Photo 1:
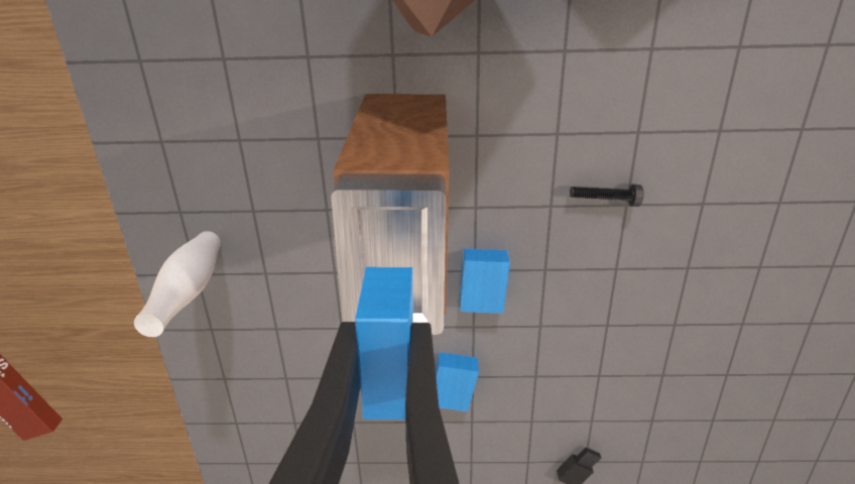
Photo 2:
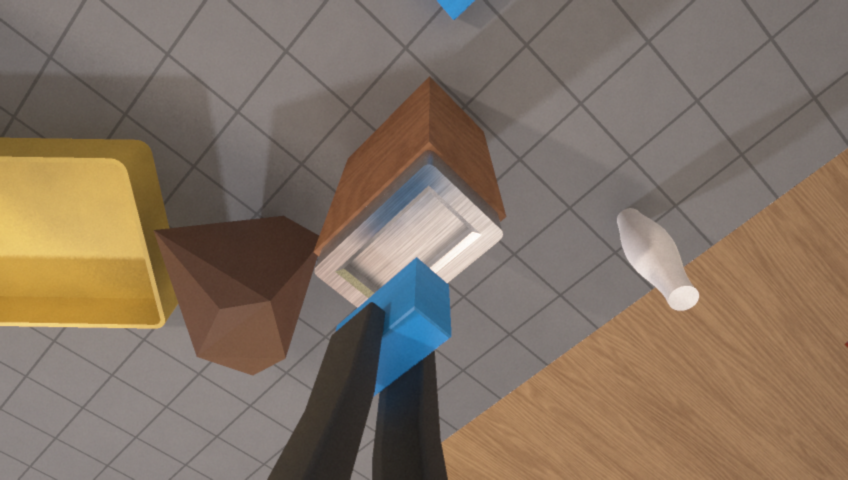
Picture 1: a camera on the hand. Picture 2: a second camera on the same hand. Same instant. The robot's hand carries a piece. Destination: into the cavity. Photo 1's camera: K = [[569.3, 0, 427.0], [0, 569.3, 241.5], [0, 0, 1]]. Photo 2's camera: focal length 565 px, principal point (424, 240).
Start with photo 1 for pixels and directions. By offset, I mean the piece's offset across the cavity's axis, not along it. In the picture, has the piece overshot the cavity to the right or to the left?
It has overshot to the right.
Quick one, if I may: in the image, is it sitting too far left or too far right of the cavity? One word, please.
right
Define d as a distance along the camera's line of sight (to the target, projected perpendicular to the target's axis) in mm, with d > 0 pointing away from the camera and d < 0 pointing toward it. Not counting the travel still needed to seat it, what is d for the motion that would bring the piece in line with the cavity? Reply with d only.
3
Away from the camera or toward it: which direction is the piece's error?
Toward the camera.
